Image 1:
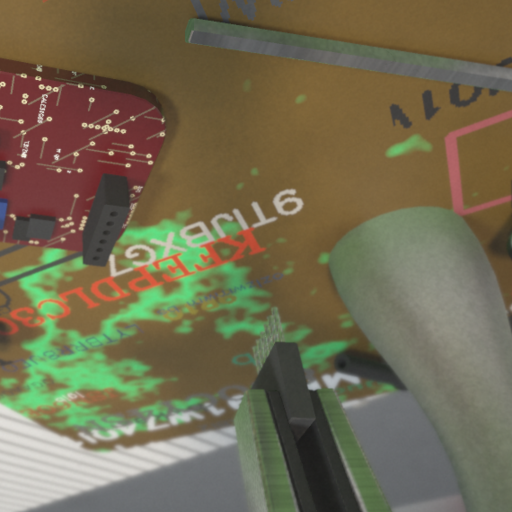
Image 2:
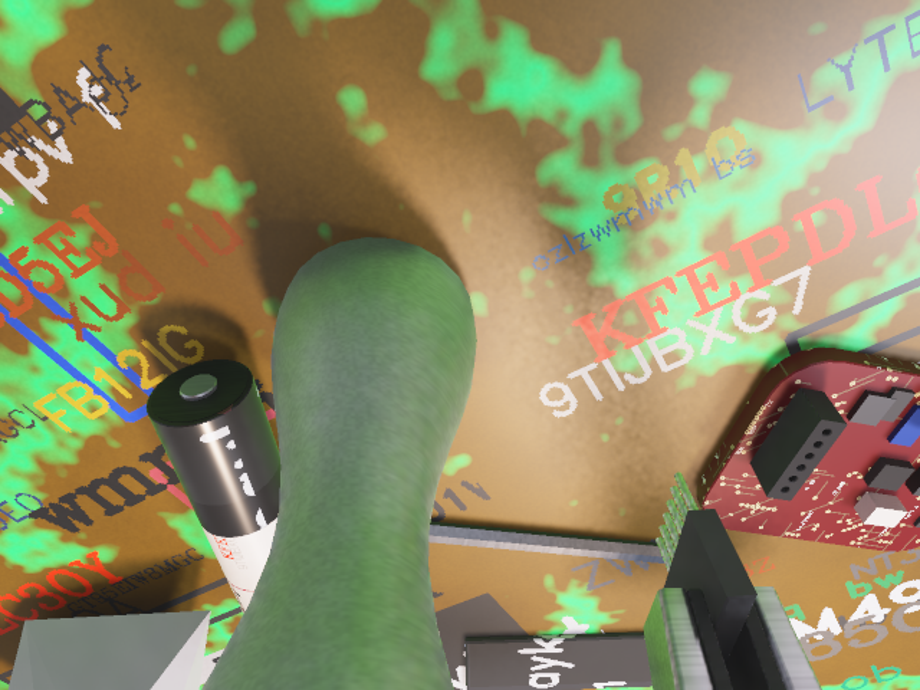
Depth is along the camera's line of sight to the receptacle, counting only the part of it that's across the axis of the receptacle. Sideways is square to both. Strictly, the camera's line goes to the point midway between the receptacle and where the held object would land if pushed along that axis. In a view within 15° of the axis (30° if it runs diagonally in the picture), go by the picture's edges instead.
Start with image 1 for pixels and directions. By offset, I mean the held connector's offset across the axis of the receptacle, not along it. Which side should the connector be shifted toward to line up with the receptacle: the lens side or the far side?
the lens side
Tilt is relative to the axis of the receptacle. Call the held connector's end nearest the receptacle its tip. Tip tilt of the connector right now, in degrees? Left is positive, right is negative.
-4°
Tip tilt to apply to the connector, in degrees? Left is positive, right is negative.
+4°
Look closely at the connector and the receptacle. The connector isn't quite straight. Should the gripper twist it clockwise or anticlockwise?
clockwise
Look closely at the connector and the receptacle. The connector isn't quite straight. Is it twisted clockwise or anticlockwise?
anticlockwise
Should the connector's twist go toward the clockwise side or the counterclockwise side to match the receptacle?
clockwise
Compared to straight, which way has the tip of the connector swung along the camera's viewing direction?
Away from the camera
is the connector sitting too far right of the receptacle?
yes
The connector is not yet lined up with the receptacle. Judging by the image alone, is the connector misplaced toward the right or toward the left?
Toward the right
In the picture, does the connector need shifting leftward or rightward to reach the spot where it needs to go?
It needs shifting leftward.
